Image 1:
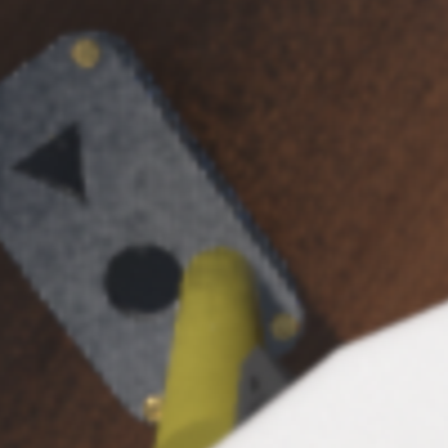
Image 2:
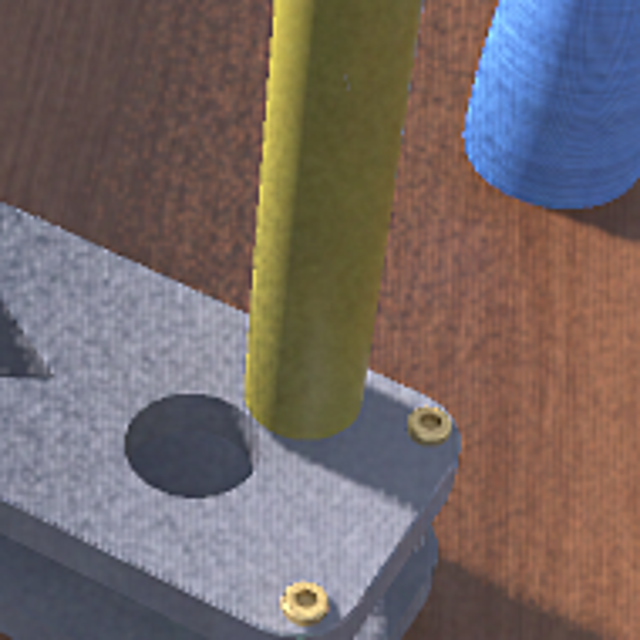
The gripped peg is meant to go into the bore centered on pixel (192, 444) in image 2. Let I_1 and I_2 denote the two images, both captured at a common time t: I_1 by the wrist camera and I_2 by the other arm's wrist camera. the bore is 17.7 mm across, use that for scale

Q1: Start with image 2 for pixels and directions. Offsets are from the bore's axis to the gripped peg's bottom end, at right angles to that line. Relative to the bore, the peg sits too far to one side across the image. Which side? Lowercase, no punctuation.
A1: right
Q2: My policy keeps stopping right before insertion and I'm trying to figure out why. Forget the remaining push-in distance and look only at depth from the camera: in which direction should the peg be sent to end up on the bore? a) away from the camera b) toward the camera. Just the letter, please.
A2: b
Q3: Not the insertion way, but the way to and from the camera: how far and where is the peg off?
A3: 8.3 mm too far from the camera
